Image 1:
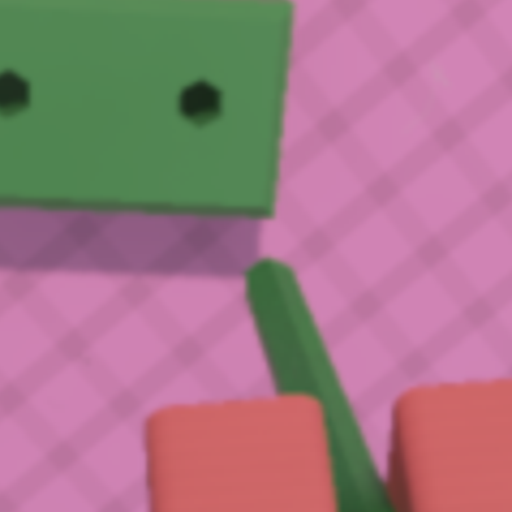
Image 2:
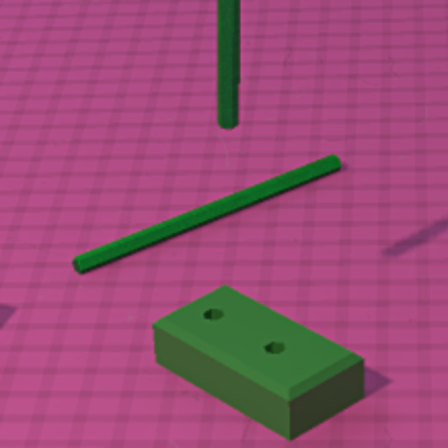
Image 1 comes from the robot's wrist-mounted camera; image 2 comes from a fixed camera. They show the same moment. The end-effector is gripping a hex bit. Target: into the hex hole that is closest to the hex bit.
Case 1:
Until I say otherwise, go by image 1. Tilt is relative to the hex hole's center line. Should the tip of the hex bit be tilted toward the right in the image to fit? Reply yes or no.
no

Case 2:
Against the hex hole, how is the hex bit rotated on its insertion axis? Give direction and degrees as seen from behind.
Anticlockwise 8°

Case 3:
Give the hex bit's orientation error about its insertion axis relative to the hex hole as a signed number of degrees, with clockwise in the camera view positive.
-8°

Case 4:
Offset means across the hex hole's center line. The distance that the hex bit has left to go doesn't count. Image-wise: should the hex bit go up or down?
Up
